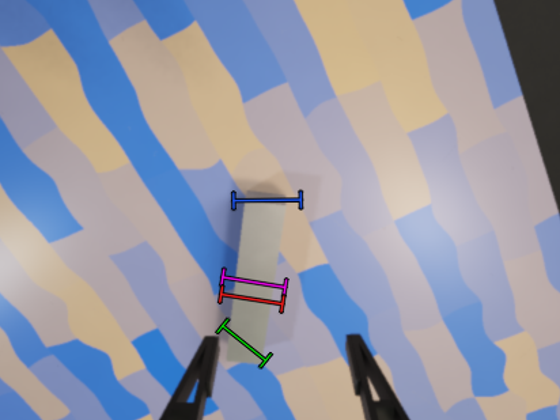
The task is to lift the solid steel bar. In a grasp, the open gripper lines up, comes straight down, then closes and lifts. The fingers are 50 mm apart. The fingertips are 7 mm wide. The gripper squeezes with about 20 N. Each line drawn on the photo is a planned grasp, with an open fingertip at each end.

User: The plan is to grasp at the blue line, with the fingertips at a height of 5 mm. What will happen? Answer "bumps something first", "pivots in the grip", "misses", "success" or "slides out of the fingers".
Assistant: pivots in the grip
